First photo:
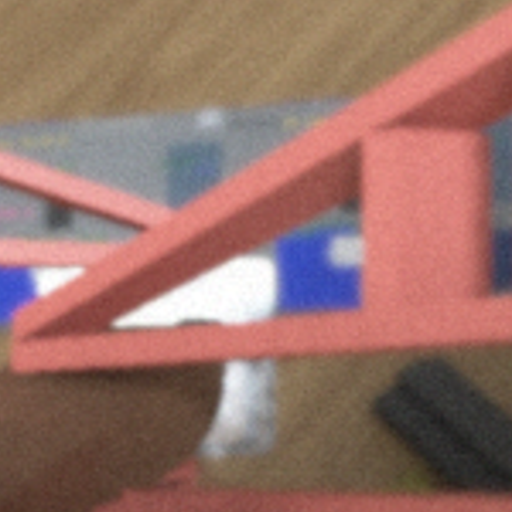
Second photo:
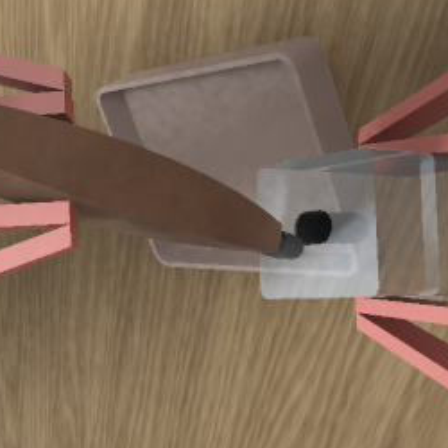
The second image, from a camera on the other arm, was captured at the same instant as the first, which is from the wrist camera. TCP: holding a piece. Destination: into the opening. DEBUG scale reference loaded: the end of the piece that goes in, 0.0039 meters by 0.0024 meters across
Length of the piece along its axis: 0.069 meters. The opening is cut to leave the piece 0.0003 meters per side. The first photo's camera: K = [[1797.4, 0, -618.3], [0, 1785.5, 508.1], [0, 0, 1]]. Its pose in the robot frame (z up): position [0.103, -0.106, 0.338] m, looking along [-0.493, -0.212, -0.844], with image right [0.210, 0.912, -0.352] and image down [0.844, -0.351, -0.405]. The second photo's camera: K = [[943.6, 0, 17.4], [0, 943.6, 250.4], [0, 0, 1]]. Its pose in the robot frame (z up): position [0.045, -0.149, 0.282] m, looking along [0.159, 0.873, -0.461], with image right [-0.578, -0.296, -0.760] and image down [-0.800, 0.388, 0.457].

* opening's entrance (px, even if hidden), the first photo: (154, 360)
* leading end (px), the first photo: (201, 334)
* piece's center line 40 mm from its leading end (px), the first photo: (40, 450)
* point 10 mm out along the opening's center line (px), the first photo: (161, 358)
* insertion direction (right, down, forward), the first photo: [0.35, -0.07, 0.93]
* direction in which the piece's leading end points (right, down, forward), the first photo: [0.56, -0.23, 0.79]
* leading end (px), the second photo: (286, 247)
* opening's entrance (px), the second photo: (313, 227)
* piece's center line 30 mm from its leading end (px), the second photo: (72, 175)
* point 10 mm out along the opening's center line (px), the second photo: (230, 225)
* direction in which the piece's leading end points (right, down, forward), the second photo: [0.73, 0.18, 0.66]
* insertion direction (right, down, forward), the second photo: [0.88, 0.01, 0.47]
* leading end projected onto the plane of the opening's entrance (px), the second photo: (291, 247)
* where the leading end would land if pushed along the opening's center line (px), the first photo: (200, 334)
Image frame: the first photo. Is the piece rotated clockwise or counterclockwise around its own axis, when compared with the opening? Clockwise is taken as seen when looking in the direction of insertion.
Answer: clockwise
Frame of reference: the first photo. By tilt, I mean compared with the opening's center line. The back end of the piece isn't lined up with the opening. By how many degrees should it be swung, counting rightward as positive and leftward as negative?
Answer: +14°
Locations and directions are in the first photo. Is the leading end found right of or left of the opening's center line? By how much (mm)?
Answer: right, 2.9 mm
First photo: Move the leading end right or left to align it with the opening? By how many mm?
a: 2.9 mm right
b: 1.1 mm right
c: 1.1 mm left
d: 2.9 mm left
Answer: d
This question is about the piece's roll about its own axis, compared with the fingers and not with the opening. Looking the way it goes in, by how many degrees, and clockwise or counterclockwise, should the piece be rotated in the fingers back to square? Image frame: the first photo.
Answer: It should be rotated 6° counterclockwise back to square.
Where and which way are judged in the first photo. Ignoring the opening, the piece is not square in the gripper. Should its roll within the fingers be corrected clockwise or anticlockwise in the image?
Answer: Anticlockwise
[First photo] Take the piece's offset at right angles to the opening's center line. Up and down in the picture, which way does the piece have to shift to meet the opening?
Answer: Down
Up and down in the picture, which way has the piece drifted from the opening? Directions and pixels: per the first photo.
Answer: Up
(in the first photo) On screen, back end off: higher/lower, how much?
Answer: Lower, 10°
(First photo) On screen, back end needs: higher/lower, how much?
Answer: Higher, 10°
